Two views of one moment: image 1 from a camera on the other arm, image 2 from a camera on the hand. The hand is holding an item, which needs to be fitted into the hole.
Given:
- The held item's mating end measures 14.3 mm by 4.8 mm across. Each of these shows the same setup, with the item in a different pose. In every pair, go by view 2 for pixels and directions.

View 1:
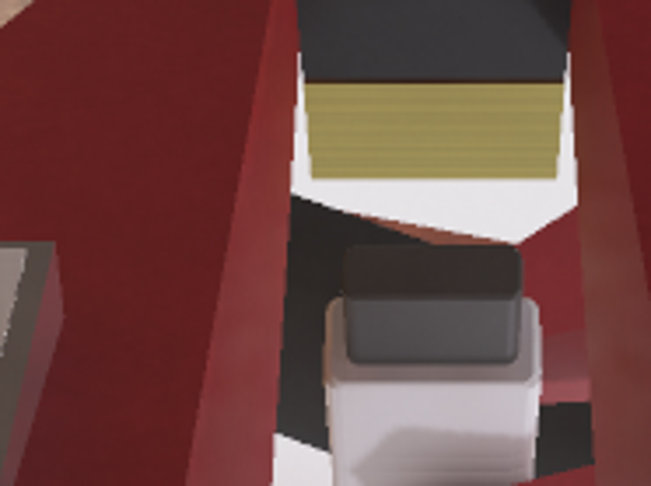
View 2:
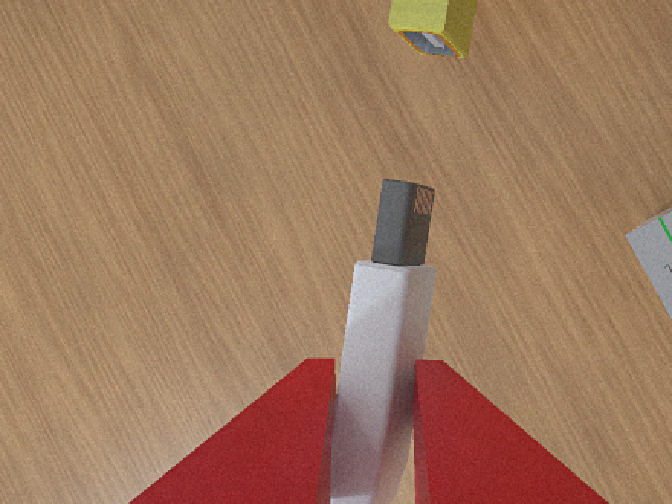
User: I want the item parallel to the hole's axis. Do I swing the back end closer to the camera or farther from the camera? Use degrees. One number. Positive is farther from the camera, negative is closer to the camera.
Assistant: 0
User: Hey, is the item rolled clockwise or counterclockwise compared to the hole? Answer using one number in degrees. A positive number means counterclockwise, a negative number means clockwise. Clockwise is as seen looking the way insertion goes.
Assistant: 0
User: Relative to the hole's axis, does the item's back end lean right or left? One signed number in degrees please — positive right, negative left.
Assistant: 0
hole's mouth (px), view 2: [430, 44]
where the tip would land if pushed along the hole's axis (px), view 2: [430, 44]
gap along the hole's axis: 20.1 mm

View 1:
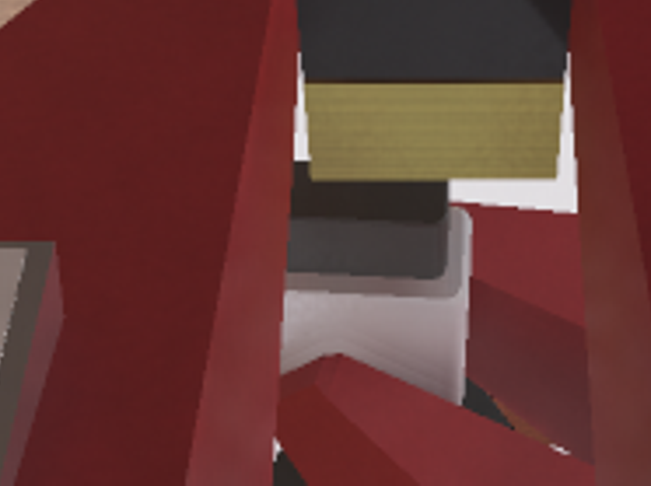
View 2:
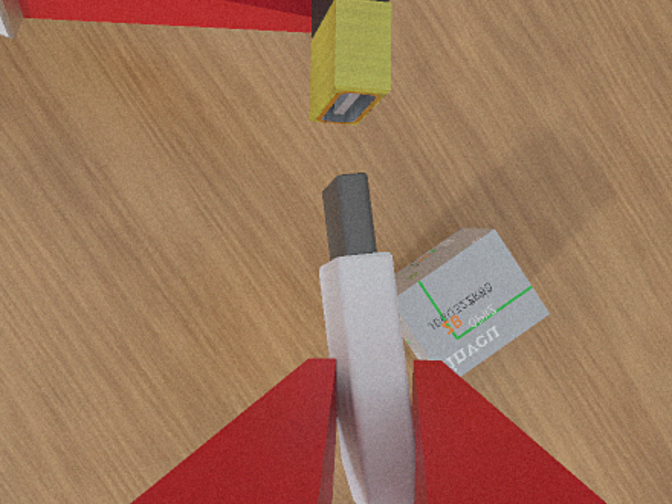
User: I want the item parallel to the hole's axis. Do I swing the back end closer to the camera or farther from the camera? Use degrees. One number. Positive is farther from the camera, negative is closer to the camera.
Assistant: -2
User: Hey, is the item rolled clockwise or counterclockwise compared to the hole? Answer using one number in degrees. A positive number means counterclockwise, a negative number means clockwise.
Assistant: 3
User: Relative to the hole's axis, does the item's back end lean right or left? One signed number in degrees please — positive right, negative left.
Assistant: 8
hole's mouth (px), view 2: [347, 108]
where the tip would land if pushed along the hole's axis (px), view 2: [344, 120]
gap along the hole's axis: 9.5 mm
